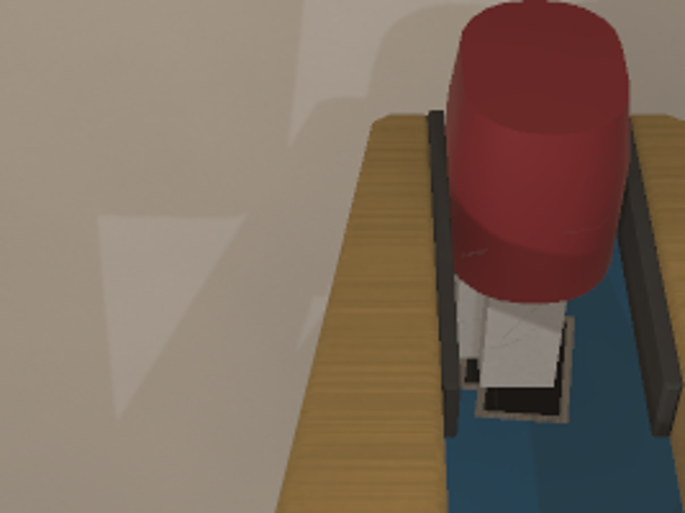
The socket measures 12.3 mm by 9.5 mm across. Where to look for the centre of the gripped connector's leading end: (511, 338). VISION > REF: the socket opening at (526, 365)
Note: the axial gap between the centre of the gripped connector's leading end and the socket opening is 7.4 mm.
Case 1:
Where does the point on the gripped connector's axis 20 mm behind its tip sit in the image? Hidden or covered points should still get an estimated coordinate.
(529, 188)
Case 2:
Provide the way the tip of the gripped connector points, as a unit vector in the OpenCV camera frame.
[0.00, 0.72, 0.70]
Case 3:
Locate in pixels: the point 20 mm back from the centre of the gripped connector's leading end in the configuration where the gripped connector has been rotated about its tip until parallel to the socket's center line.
(507, 177)
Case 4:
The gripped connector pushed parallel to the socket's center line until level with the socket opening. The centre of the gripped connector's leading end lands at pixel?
(513, 390)
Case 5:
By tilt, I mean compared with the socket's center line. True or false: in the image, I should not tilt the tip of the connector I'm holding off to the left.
True
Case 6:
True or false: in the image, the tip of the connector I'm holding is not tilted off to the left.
False
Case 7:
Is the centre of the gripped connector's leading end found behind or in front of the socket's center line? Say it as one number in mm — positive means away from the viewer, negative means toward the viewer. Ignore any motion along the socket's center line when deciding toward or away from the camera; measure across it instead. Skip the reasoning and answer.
-3
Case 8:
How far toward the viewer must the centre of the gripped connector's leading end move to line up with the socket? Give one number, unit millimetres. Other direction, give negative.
-3
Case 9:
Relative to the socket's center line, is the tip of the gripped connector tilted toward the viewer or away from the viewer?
Away
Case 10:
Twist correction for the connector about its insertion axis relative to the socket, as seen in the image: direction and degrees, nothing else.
clockwise 9°
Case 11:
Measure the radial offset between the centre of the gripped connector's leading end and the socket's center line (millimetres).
3
